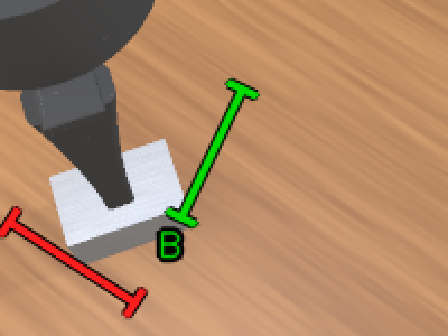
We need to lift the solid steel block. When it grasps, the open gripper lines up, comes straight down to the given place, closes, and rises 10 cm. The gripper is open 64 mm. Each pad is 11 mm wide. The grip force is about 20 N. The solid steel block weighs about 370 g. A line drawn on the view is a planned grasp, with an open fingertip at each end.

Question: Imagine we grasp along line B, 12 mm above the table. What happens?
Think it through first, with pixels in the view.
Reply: Open fingertips: (181, 217) and (242, 89)
Way in: a finger hits the solid steel block at (165, 199).
Answer: A finger hits the solid steel block on the way in.
